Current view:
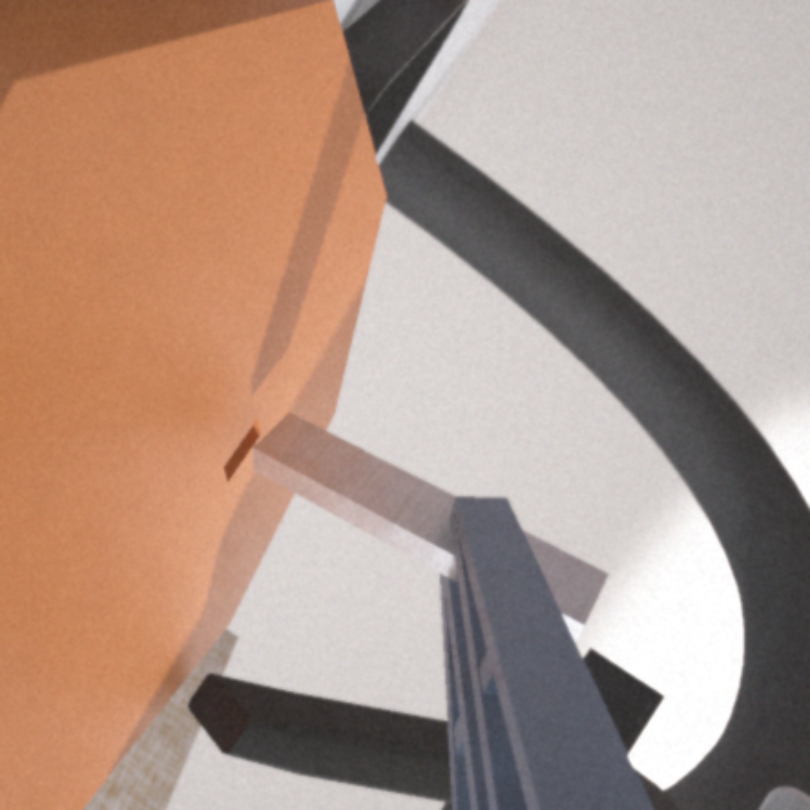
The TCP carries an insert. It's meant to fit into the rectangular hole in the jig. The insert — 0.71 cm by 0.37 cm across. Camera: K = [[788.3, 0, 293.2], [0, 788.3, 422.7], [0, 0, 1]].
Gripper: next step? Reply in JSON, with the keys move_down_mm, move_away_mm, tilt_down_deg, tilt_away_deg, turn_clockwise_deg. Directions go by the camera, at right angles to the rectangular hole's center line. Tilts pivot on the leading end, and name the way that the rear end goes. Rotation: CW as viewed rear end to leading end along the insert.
{"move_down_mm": 2.5, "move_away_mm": 1.4, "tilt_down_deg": -1, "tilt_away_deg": 5, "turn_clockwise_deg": -15}
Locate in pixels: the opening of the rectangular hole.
(242,450)
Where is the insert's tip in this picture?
(270,440)
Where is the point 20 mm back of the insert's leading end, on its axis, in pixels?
(423,521)
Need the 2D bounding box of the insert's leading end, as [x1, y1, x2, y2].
[252, 412, 288, 470]
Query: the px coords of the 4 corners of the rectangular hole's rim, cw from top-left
(257,418), (260,435), (227,482), (223,467)
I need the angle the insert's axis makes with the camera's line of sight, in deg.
67.0
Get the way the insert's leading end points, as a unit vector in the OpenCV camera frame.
[-0.83, -0.42, 0.38]
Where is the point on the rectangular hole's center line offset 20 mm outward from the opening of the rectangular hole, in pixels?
(393,526)
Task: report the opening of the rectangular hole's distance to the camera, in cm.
9.4 cm
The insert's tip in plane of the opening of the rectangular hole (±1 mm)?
no
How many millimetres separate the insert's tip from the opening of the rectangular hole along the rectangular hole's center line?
3.1 mm
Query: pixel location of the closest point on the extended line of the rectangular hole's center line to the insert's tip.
(264,461)
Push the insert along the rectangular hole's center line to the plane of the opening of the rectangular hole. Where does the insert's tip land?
(248,429)
